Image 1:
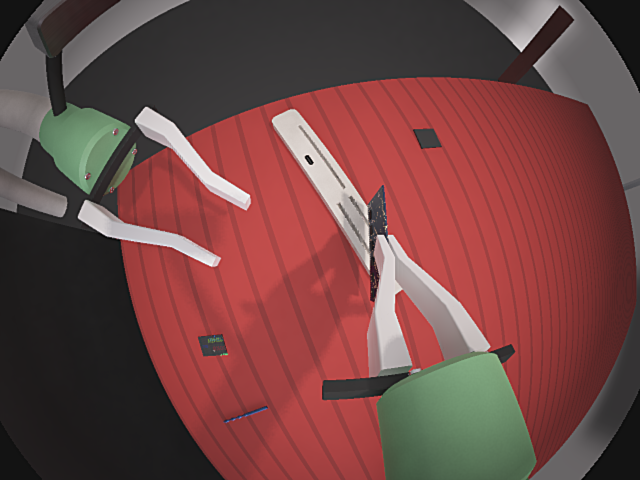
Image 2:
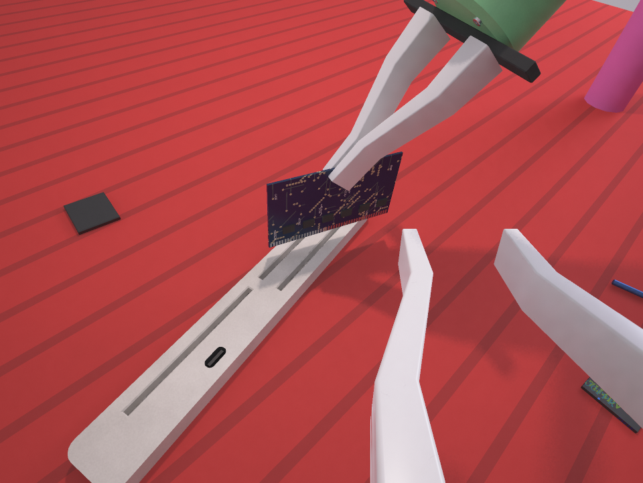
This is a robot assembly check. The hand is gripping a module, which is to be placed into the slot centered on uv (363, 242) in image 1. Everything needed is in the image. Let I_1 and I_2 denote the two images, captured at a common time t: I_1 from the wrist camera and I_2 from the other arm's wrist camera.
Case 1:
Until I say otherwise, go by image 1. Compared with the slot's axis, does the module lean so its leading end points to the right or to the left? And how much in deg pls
0.5 degrees right

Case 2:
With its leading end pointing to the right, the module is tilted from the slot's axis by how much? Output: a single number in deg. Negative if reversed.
0.5

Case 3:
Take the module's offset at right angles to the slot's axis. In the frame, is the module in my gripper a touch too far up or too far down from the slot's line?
down

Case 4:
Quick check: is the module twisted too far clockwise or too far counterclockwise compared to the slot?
clockwise
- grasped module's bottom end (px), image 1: (370, 251)
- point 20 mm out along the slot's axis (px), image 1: (368, 239)
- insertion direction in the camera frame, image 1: [0.00, 0.13, 0.99]
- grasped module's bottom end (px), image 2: (331, 228)
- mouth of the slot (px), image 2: (319, 245)
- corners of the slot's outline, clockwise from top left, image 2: (350, 209), (354, 211), (281, 289), (277, 287)
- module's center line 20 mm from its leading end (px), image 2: (333, 207)
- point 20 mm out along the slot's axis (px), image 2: (322, 224)
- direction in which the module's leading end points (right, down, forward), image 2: [-0.07, 0.68, 0.73]
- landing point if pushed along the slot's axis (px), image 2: (329, 237)
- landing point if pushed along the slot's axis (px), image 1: (367, 252)
